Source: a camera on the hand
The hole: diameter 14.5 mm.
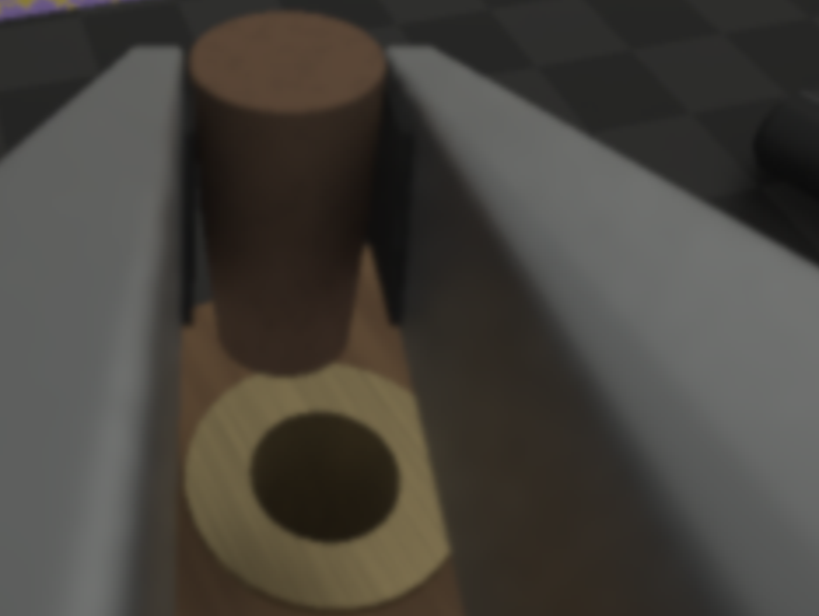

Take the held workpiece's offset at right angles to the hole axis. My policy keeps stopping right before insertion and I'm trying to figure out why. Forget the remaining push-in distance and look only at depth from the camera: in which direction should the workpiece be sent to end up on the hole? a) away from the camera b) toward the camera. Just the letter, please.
a
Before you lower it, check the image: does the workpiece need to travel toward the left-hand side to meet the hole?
No
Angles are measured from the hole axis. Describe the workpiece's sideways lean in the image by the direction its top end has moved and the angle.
Left, 2°
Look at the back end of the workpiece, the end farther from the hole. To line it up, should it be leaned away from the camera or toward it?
Toward it
